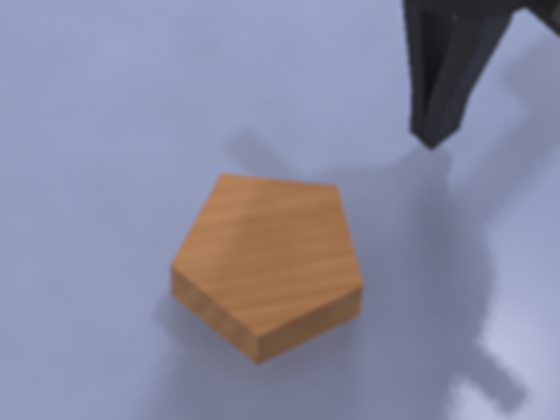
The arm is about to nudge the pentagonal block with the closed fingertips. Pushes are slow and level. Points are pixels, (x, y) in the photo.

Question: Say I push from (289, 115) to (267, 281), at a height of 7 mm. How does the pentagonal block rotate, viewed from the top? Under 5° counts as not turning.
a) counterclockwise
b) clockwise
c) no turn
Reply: c
